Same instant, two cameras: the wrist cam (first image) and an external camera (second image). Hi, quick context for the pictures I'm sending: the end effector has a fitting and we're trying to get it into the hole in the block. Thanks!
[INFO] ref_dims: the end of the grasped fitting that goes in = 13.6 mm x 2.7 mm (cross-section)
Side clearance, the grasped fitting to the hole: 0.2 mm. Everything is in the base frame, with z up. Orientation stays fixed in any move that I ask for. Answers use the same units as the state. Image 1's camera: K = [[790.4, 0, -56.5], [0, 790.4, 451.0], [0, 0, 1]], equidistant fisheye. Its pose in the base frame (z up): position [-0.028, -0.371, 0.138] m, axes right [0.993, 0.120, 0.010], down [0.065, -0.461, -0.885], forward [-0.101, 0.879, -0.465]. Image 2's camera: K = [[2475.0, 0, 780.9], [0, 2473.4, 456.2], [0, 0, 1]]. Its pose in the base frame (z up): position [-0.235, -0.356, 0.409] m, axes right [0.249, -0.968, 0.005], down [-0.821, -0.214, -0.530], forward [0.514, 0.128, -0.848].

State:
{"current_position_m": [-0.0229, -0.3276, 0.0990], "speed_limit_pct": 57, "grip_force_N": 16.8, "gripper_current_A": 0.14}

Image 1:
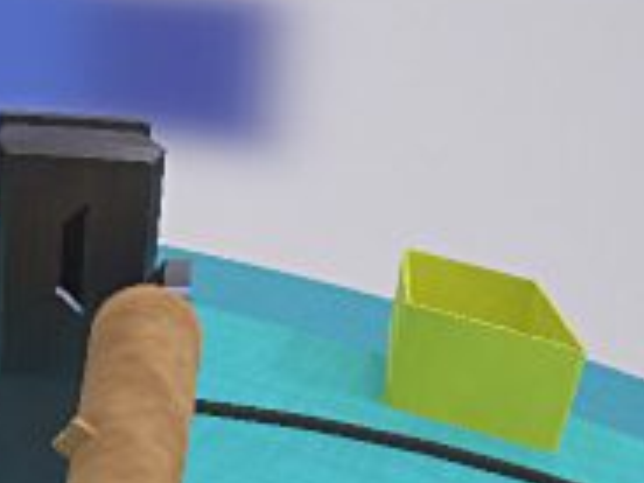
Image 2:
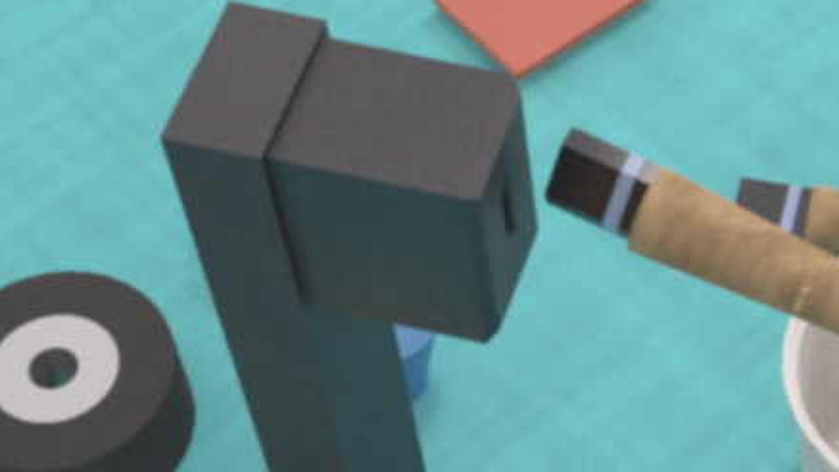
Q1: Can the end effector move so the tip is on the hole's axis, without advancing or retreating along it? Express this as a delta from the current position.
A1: [-0.0113, 0.0000, 0.0023]
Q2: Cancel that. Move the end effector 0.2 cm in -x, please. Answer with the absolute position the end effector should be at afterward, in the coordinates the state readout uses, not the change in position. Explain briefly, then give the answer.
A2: Now at [-0.0229, -0.3276, 0.0990]
Move by [-0.0020, 0.0000, 0.0000]
x: -0.0229 - 0.0020 = -0.0249
y: -0.3276 + 0.0000 = -0.3276
z: 0.0990 + 0.0000 = 0.0990
So: [-0.0249, -0.3276, 0.0990]
